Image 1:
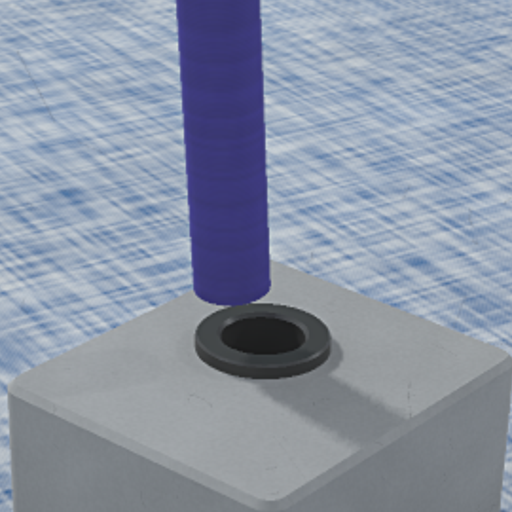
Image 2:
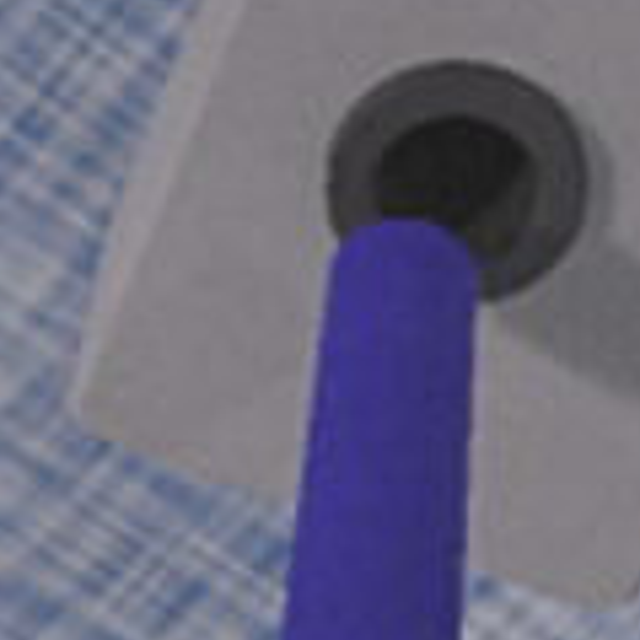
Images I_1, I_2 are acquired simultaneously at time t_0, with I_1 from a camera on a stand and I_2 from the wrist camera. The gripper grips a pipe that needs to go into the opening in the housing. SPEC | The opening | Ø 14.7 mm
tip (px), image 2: (402, 283)
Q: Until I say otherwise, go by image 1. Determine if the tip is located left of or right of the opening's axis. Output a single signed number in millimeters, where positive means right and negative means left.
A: -6
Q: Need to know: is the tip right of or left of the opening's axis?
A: left
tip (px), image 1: (232, 286)
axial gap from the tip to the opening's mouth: 10 mm
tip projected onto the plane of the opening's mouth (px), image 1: (231, 337)
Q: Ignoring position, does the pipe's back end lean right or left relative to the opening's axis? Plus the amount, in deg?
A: left, 3°
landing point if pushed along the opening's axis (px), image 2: (404, 229)
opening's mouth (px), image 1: (263, 333)
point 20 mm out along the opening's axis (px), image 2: (457, 305)
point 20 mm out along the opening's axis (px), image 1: (266, 227)
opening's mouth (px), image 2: (456, 194)
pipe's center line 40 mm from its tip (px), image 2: (376, 581)
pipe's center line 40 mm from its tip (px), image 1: (221, 67)
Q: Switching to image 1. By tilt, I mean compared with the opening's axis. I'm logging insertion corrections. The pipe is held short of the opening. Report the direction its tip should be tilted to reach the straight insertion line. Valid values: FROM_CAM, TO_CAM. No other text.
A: TO_CAM
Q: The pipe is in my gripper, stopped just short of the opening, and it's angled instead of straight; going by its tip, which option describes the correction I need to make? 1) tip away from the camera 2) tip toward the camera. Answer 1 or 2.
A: 2
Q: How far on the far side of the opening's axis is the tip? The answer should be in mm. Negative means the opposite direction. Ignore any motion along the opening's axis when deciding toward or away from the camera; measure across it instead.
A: -2
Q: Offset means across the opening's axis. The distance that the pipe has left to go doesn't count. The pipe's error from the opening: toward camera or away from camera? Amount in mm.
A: Toward camera, 2 mm.
